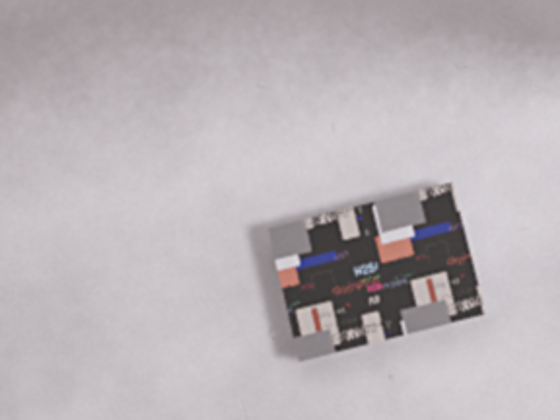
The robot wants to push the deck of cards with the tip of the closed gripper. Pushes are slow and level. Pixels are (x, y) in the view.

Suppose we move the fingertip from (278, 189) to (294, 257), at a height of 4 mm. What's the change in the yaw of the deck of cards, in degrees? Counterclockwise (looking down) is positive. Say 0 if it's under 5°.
15

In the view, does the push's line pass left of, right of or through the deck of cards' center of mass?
Left of it

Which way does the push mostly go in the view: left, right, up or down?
down
